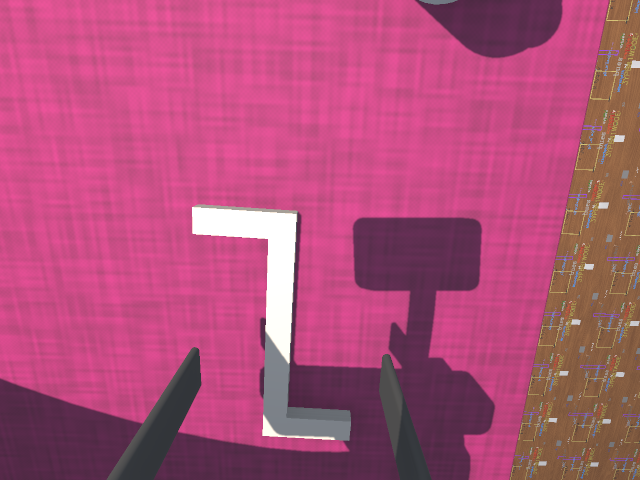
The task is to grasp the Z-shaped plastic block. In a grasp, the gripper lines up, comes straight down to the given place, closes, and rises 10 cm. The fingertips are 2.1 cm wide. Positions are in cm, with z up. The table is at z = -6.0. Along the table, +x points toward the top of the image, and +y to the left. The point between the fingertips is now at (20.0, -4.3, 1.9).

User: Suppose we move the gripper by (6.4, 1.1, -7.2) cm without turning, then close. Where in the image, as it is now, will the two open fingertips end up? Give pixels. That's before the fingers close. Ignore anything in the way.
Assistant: (213, 202) and (346, 207)

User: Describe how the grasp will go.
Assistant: A finger hits the Z-shaped plastic block on the way in.

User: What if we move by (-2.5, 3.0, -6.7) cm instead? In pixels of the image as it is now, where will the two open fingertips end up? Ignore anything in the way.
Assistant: (193, 337) and (316, 341)

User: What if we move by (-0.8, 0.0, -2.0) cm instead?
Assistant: (215, 357) and (373, 363)
